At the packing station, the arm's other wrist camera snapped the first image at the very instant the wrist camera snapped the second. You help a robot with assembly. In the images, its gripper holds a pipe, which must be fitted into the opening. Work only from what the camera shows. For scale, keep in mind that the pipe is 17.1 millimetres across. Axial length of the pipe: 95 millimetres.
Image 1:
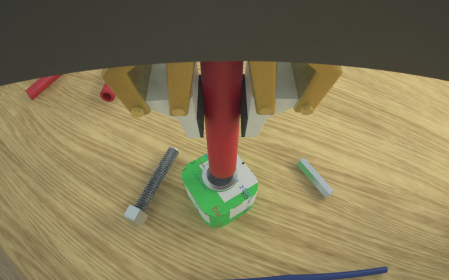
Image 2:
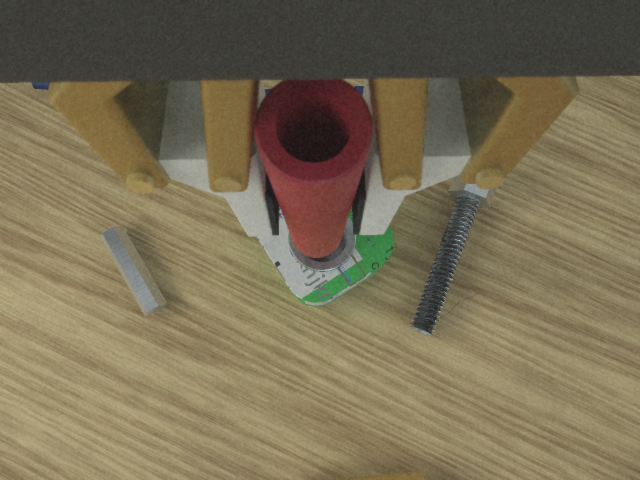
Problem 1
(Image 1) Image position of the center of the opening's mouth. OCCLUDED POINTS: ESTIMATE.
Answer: [219, 173]
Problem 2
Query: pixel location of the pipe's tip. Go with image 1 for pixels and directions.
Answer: [222, 166]
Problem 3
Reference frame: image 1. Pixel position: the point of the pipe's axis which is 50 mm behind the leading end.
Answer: [222, 110]
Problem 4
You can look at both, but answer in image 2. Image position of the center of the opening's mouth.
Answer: [322, 237]
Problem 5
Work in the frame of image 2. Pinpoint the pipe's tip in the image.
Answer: [316, 232]
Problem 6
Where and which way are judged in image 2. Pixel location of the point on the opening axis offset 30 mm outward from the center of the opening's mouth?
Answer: [323, 217]
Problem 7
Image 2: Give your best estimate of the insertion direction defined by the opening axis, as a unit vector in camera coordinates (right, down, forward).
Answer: [-0.01, 0.19, 0.98]
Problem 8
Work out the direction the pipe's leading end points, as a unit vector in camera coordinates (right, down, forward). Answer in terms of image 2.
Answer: [0.00, 0.15, 0.99]
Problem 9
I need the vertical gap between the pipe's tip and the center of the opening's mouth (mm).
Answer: 9 mm
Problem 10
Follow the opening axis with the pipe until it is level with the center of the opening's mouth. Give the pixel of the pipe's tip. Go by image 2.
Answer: [316, 237]
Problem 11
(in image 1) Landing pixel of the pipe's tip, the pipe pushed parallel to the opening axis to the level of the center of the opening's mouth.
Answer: [222, 173]
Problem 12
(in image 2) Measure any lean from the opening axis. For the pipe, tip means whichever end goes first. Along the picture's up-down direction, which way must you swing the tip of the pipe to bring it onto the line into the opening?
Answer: Downward
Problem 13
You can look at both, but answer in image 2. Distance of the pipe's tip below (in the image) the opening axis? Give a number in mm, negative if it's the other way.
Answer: 0
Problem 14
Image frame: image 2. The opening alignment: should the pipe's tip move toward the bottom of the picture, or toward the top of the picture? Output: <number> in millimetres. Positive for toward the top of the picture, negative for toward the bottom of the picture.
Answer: 0
